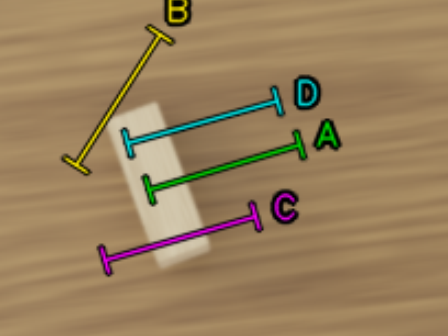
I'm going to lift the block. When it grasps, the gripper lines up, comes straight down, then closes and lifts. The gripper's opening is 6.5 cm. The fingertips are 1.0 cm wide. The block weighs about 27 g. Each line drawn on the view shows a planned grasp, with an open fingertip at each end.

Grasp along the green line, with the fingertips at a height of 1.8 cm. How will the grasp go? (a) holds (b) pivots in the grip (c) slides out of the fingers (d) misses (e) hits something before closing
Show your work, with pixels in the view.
Open fingertips: [149, 189] and [299, 144]
Way in: a finger hits the block at [148, 197].
Answer: e
